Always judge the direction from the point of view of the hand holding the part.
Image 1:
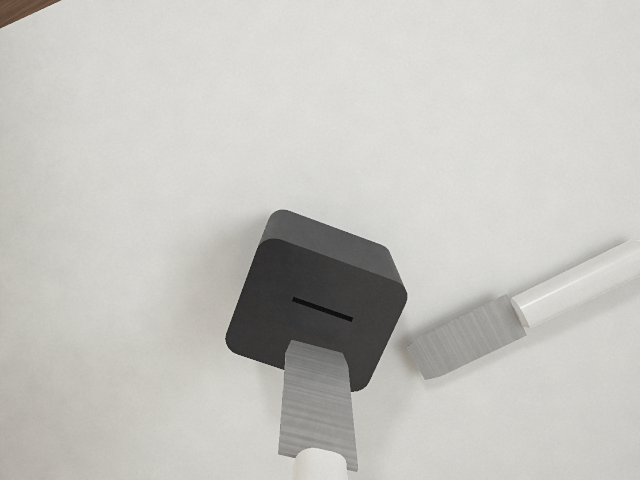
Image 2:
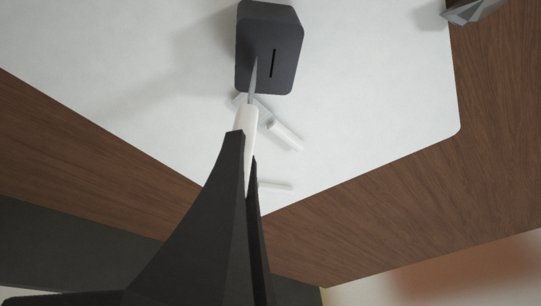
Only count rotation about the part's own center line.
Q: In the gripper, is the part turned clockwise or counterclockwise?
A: Clockwise
